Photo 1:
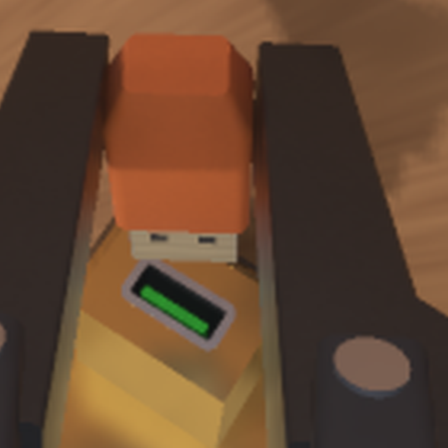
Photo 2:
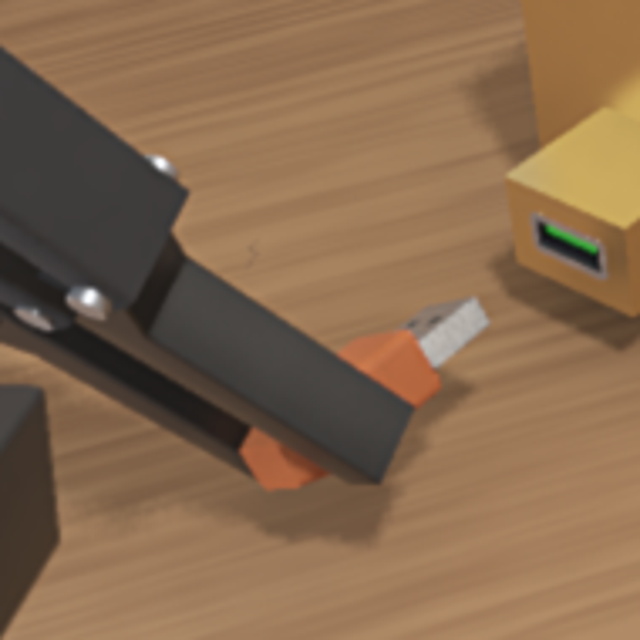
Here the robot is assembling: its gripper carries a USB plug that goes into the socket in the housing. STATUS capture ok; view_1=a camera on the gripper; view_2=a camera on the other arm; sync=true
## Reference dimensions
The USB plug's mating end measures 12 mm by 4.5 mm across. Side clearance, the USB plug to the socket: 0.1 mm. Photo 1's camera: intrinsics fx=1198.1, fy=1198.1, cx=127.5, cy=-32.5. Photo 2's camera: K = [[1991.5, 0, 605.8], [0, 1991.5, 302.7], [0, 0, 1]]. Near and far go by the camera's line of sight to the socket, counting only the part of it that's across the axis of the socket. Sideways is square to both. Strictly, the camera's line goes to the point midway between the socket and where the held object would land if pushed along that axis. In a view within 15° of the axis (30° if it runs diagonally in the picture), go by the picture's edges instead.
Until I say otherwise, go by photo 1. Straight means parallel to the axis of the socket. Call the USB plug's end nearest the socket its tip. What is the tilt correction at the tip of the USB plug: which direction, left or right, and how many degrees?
Left, 3°

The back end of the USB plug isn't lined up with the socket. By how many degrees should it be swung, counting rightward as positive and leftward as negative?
+3°

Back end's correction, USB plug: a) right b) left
a

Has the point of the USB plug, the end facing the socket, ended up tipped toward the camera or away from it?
Toward the camera

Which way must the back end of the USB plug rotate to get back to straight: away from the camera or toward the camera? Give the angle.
Toward the camera, 2°

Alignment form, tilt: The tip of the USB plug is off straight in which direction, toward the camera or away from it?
The tip is off straight by 2° toward the camera.

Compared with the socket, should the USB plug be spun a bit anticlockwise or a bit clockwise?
clockwise

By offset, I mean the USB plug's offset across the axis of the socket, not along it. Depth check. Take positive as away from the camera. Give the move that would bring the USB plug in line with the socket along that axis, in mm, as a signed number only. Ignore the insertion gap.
+1.3
